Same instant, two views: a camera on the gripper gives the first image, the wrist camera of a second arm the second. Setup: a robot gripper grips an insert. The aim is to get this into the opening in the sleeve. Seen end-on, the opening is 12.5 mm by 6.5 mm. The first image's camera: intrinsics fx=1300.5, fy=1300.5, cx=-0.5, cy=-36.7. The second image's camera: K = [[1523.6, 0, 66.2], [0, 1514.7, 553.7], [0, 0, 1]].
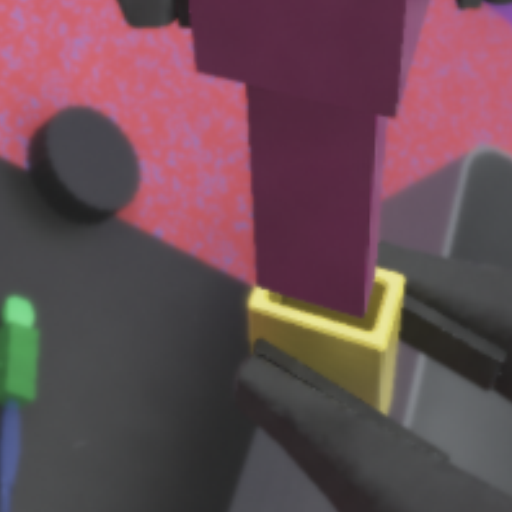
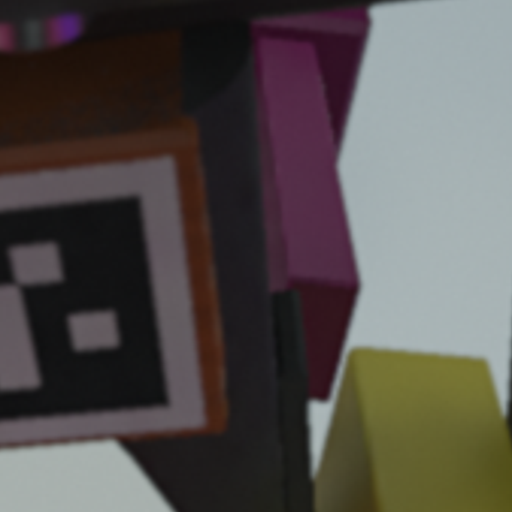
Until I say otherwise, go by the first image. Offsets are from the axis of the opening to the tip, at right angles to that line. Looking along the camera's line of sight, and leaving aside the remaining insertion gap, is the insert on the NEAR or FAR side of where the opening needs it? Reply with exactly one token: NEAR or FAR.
NEAR
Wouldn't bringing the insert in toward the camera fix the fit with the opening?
No
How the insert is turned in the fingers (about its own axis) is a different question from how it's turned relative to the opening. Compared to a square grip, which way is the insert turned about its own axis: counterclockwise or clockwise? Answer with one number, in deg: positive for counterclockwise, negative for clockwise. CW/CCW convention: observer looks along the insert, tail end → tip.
-20.8
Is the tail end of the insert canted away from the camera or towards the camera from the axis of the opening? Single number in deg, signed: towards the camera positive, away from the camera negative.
0.0
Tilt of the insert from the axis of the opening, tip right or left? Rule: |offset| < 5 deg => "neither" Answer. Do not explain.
neither
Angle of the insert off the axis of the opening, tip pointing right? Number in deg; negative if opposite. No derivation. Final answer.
0.0
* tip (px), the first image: (315, 281)
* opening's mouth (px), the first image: (326, 290)
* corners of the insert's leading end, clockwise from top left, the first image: (270, 244), (376, 274), (363, 320), (255, 288)
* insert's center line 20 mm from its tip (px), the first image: (316, 180)
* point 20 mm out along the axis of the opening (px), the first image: (328, 198)
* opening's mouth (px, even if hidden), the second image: (393, 437)
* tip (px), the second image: (310, 344)
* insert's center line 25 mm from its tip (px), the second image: (287, 187)
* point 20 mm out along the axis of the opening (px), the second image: (363, 290)
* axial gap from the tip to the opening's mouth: 11.1 mm
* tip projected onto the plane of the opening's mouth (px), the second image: (323, 430)
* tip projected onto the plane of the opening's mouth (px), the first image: (314, 329)
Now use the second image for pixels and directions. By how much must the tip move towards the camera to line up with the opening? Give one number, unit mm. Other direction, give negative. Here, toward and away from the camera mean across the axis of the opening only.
-1.9
